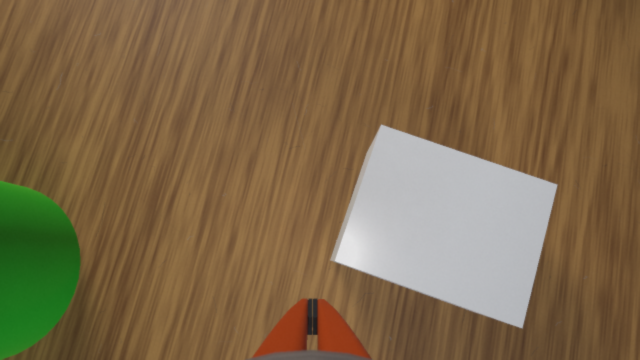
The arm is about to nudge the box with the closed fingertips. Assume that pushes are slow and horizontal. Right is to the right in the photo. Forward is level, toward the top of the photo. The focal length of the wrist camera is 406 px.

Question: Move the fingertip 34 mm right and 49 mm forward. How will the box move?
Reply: It slides, and turns clockwise by about 40° (seen from above).

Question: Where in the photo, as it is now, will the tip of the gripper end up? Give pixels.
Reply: [395, 184]

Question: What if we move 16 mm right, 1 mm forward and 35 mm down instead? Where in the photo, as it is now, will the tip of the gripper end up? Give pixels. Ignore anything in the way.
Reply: [346, 295]

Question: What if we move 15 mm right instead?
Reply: [350, 306]

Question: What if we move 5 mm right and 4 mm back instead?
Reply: [324, 317]
